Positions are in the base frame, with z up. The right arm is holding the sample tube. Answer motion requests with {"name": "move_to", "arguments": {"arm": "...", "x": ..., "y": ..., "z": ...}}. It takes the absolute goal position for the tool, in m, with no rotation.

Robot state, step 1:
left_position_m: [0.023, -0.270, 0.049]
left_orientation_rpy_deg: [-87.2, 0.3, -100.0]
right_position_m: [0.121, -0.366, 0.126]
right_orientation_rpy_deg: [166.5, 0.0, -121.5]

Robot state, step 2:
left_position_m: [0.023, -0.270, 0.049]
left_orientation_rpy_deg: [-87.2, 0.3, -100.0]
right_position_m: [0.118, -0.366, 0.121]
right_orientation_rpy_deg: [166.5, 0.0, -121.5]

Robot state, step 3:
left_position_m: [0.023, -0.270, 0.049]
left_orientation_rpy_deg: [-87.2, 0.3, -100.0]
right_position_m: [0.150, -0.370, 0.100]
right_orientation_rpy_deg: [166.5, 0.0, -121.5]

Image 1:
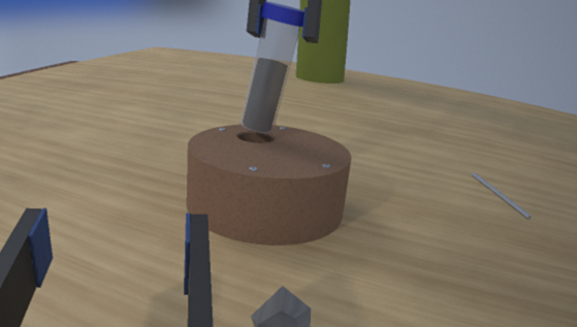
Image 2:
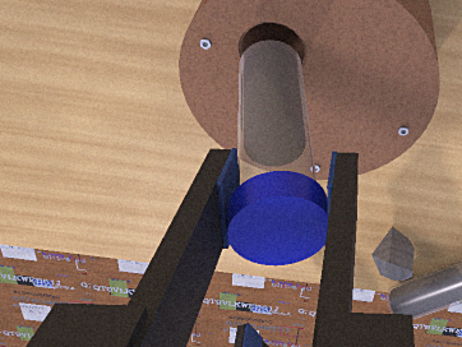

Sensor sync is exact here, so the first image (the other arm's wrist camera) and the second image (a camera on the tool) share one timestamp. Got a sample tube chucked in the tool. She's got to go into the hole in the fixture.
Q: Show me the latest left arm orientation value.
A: [-87.2, 0.3, -100.0]
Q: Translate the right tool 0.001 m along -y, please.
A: {"name": "move_to", "arguments": {"arm": "right", "x": 0.150, "y": -0.371, "z": 0.100}}
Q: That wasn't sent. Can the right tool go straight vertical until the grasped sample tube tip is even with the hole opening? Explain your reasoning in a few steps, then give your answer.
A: Now at [0.150, -0.370, 0.100]
Move by [0.000, 0.000, -0.006]
x: 0.150 + 0.000 = 0.150
y: -0.370 + 0.000 = -0.370
z: 0.100 - 0.006 = 0.094
Final answer: {"name": "move_to", "arguments": {"arm": "right", "x": 0.150, "y": -0.370, "z": 0.094}}
